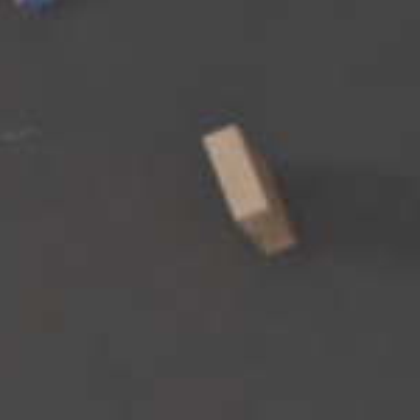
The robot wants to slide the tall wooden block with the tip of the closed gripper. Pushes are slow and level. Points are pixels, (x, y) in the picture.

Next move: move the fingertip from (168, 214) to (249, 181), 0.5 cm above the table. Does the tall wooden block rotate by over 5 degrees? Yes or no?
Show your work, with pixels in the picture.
In the picture, it goes mostly right.
The center of mass is at (252, 192). Projected to the push's height, it's at (265, 208).
The push's line passes above the center of mass.
Pushing right, above the center of mass, turns it clockwise.
Answer: Yes
